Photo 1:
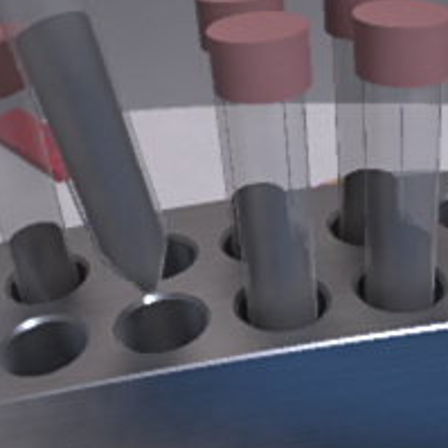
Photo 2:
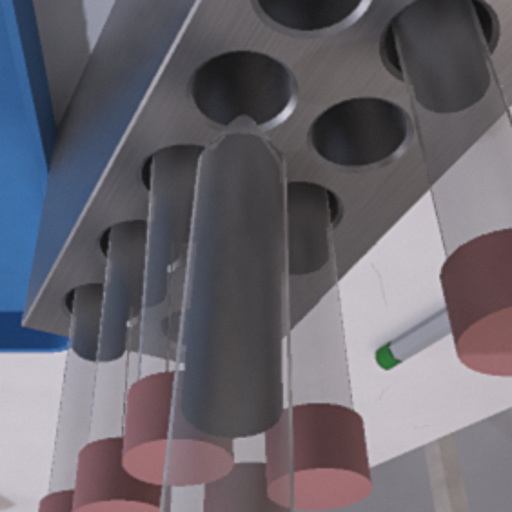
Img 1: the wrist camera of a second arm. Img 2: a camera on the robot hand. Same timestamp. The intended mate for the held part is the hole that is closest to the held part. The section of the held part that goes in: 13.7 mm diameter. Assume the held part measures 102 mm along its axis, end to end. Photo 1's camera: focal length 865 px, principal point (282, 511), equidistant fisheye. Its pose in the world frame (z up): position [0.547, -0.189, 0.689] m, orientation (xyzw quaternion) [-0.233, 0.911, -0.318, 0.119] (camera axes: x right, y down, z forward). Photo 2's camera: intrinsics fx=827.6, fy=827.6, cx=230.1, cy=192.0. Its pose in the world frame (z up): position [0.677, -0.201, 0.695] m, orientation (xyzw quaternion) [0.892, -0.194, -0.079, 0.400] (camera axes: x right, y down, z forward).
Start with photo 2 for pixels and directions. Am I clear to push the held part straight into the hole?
No. Swing the held part's rear end 3 deg to the right and 9 deg further from the camera, pivoting on its tip. Then push it straight in.
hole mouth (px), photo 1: (161, 321)
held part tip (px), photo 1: (150, 289)
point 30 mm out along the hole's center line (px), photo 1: (134, 189)
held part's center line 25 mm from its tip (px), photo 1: (111, 187)
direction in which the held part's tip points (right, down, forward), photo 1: [0.16, 0.52, 0.84]
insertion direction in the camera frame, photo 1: [0.07, 0.63, 0.77]
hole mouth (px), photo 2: (242, 94)
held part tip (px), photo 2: (243, 123)
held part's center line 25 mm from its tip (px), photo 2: (239, 223)
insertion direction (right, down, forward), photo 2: [-0.01, -0.74, 0.67]
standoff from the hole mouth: 8.2 mm
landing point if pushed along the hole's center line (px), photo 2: (242, 91)
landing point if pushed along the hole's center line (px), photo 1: (157, 323)

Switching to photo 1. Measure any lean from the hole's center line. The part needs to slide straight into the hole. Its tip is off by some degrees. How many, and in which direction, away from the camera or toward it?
6 degrees, away from the camera.
